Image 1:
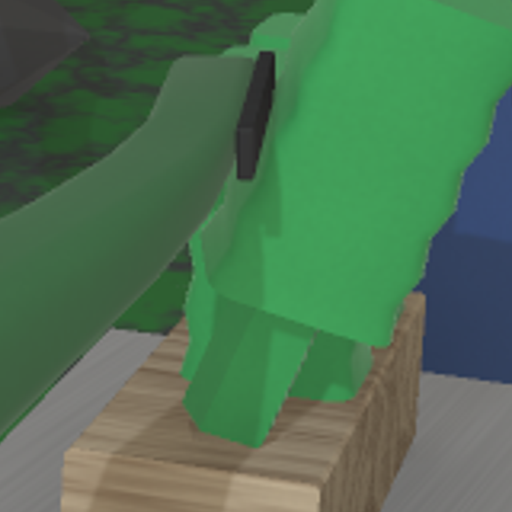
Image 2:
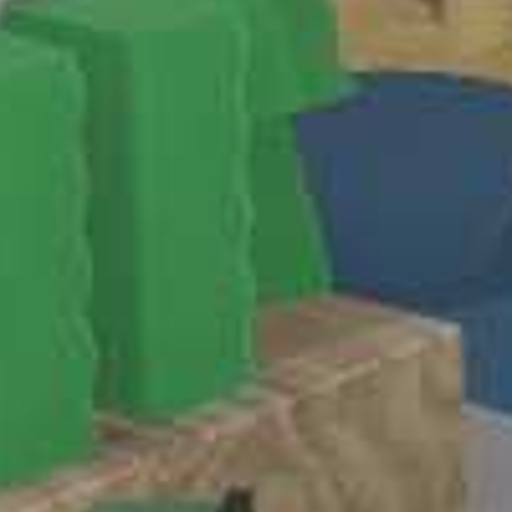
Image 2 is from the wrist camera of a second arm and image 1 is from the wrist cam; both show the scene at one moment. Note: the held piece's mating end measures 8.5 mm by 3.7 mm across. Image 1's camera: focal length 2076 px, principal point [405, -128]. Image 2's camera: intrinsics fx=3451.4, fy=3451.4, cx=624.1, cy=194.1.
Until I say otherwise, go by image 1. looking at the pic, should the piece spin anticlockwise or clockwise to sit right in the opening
clockwise
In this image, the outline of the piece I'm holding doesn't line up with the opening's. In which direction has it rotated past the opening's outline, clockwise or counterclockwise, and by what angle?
Counterclockwise, 22°.
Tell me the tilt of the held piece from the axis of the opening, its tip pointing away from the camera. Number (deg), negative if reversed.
6
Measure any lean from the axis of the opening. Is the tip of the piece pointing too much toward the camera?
No
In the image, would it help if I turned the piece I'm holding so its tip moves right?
Yes
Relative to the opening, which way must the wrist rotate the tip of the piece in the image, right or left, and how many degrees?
Right, 20 degrees
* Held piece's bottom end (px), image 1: [227, 429]
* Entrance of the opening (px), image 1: [231, 435]
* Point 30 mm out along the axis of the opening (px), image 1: [253, 99]
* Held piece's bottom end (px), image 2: [294, 296]
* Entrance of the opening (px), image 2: [281, 316]
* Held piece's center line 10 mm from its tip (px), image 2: [260, 176]
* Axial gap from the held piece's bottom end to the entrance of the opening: 1.2 mm
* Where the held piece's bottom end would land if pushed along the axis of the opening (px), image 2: [295, 311]
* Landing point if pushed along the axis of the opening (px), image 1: [226, 442]
